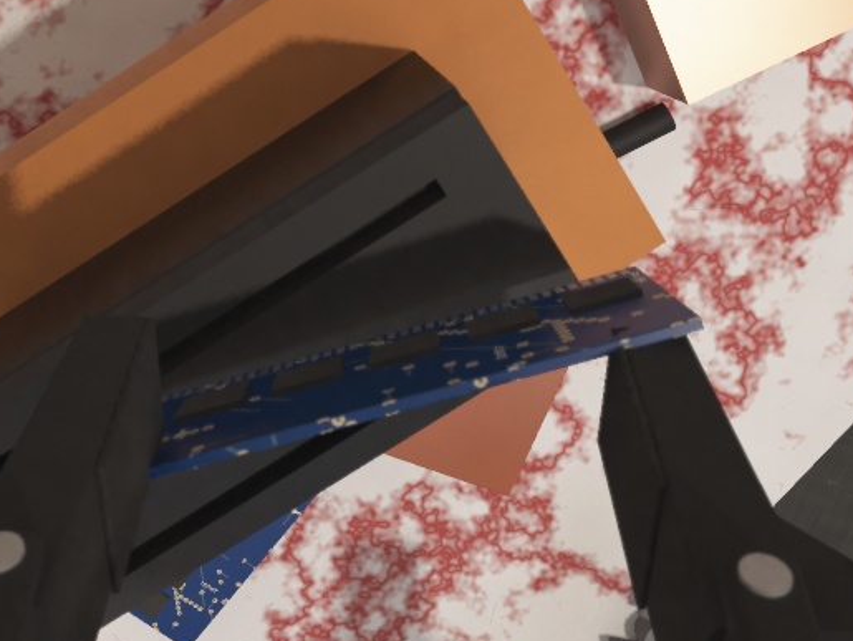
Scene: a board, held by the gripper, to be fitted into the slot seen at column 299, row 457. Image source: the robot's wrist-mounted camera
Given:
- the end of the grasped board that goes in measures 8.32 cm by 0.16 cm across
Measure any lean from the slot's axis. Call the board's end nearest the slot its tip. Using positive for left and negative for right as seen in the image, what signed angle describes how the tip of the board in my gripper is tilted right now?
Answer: -5°

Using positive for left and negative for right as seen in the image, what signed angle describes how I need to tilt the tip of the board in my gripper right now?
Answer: 5°

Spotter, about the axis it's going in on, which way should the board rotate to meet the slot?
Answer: Counterclockwise

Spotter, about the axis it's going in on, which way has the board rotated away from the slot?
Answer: Clockwise

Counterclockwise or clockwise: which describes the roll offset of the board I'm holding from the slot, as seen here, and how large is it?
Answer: Clockwise, 17°.

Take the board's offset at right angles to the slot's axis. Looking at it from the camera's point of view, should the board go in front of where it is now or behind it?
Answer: behind

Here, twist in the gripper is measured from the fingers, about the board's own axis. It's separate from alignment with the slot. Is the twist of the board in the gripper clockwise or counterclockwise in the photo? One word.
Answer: counterclockwise

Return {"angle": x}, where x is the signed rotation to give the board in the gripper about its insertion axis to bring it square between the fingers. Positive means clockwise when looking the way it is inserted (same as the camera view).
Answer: {"angle": 17}

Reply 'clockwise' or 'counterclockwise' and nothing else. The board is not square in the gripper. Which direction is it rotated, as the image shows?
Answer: counterclockwise

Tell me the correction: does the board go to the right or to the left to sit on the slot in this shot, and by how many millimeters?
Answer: To the left, 13 millimeters

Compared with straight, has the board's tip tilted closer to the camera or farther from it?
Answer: Farther from the camera.

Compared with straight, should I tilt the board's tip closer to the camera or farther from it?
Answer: Closer to the camera.

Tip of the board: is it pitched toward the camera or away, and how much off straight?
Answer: Away, 8°
